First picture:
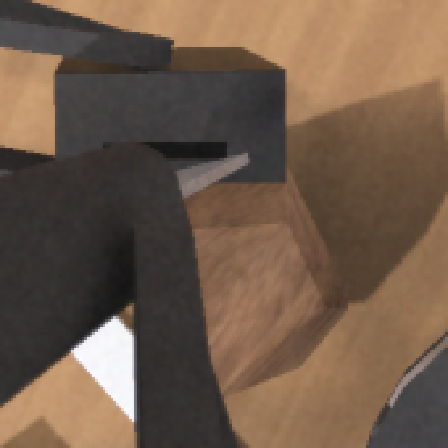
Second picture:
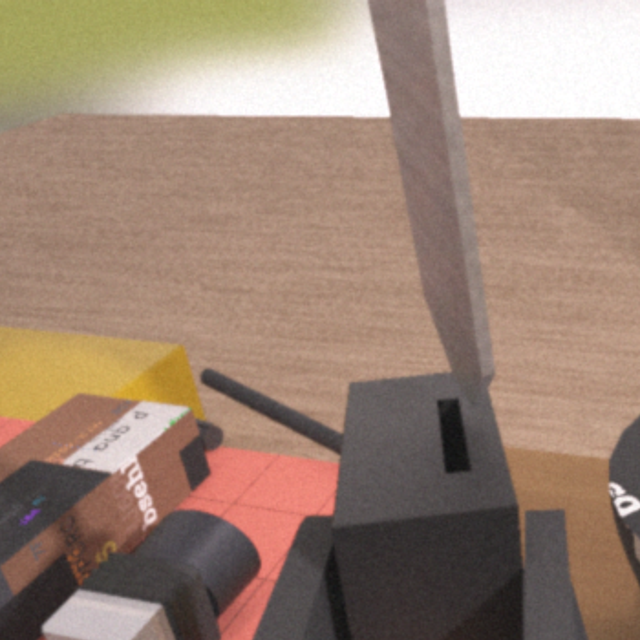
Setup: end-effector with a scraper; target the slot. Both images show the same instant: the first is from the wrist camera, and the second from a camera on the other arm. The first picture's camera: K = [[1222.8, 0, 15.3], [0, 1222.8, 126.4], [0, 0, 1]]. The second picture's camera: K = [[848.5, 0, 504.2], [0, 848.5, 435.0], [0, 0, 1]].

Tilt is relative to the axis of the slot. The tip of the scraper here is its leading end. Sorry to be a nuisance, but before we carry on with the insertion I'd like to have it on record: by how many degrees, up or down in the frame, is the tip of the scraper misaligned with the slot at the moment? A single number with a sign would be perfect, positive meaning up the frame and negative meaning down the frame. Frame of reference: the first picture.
-3°
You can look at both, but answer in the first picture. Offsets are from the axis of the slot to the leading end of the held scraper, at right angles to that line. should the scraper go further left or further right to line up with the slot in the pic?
further left
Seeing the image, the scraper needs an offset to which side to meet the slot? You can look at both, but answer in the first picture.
The left
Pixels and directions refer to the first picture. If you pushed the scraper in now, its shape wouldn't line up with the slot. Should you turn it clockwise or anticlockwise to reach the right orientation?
Turn it clockwise.
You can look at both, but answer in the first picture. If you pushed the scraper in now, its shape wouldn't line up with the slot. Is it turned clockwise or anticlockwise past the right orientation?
It's turned anticlockwise past it.
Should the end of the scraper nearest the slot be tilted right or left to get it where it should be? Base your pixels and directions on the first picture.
left
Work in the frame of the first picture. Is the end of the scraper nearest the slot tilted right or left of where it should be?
right
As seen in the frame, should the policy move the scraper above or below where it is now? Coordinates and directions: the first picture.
Above
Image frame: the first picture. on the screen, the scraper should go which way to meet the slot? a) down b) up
b
